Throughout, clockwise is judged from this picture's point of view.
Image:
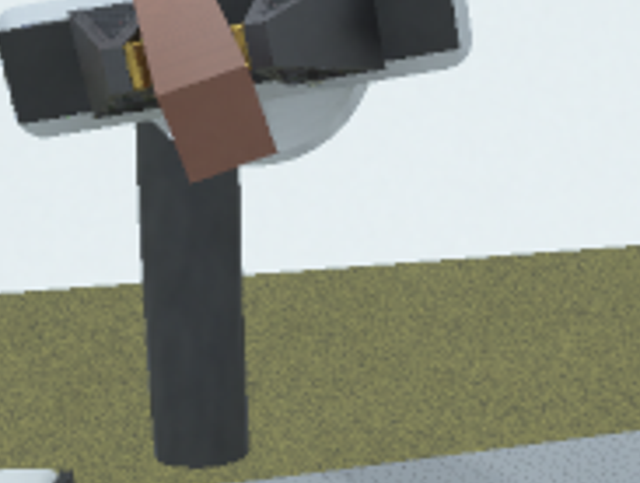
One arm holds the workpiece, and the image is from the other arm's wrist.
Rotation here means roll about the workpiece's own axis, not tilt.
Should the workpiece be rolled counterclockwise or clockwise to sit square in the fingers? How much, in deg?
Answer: 6° clockwise

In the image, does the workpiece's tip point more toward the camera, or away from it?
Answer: toward
